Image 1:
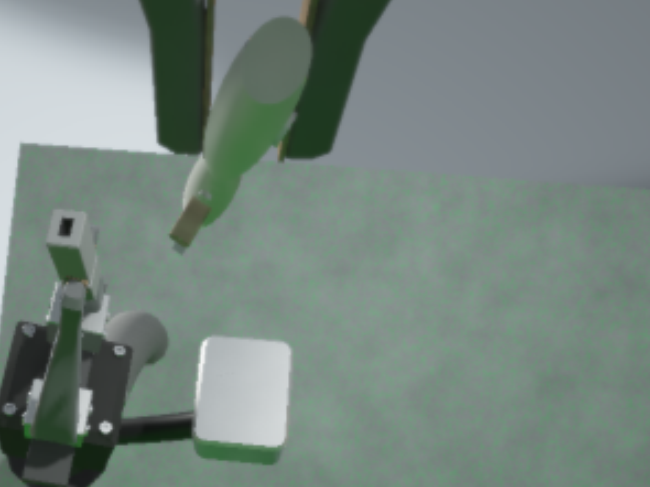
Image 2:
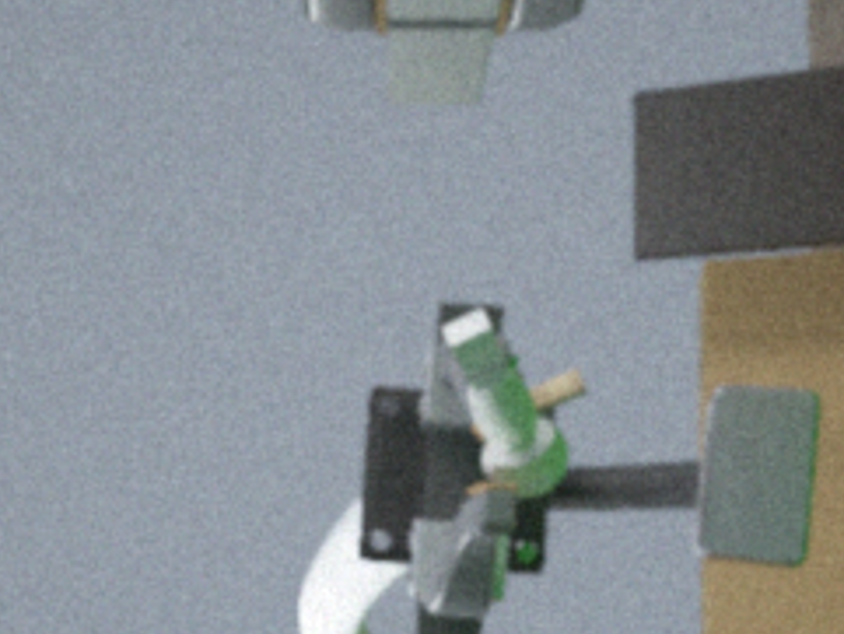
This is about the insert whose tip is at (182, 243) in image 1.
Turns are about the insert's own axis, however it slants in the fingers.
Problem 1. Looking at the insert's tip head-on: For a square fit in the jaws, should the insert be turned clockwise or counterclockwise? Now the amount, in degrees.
Clockwise, 28 degrees

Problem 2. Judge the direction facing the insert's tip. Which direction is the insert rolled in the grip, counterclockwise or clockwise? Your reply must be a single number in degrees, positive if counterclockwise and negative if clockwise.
28
